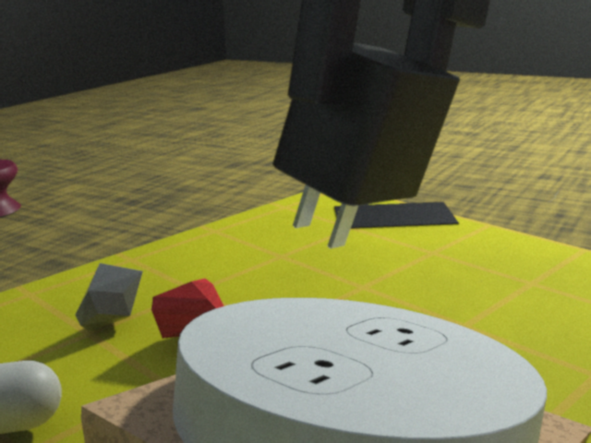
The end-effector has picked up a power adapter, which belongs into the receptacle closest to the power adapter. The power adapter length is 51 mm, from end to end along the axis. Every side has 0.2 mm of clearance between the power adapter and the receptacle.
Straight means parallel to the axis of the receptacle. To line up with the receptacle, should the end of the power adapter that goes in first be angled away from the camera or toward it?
toward
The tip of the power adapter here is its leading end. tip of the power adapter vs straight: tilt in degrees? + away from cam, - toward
+9.1°
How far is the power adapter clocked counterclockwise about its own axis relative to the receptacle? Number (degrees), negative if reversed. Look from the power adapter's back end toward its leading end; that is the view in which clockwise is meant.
0.0
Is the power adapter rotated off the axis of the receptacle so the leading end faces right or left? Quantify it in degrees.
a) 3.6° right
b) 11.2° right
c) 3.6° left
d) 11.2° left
d
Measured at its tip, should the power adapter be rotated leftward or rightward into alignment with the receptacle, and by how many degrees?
Rightward, 11.2°
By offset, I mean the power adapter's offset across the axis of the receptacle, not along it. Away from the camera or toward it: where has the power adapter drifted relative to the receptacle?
Toward it
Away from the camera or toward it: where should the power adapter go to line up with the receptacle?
Away from it
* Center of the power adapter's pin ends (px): (328, 234)
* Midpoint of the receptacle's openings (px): (312, 368)
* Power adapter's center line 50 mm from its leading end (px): (386, 61)
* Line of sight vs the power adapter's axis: 70.4°
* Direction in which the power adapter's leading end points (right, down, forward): [-0.28, 0.90, 0.33]
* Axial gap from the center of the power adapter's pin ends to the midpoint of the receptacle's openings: 41.4 mm
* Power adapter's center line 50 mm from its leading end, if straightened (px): (349, 53)
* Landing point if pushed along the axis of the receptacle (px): (312, 372)
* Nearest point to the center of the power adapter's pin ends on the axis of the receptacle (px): (328, 232)
